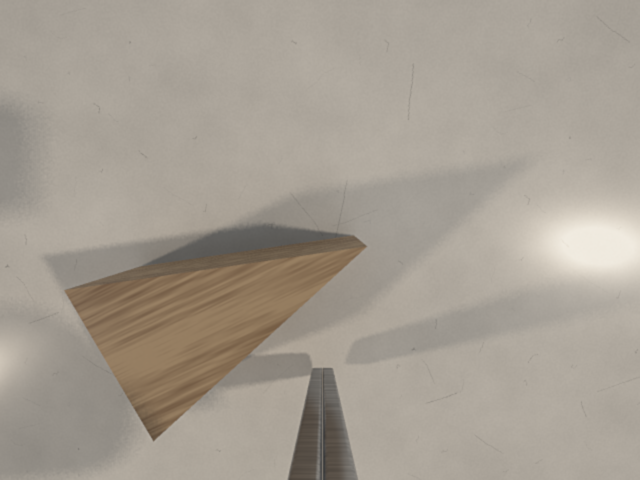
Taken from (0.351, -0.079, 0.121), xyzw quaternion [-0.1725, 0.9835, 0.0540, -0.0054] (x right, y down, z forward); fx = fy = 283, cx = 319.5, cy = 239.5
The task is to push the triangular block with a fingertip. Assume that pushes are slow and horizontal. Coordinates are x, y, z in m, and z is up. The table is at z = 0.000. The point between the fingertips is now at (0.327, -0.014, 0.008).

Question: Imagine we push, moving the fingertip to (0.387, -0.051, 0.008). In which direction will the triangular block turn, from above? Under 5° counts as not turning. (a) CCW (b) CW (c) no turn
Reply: a
